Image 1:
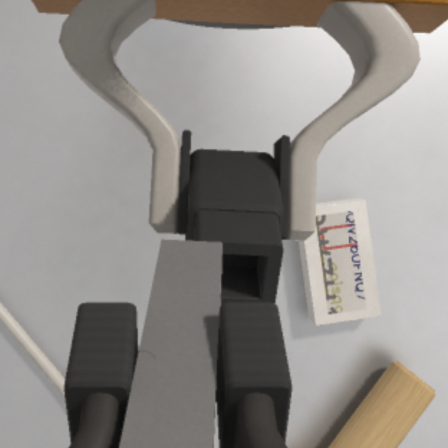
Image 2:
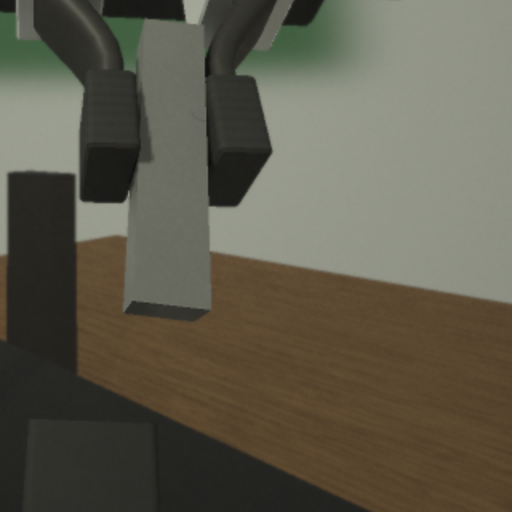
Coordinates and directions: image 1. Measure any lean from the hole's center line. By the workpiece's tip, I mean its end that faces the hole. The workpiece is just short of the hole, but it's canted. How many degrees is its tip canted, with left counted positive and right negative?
-3°
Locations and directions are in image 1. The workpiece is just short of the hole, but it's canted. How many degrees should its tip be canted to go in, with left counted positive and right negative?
+3°
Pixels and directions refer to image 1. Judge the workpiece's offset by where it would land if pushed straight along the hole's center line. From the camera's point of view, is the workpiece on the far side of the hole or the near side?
The near side
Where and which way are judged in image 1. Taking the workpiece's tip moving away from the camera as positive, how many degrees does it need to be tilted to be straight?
-6°
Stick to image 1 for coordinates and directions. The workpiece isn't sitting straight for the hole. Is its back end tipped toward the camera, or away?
Toward
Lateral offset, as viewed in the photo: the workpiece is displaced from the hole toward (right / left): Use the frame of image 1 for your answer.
Left
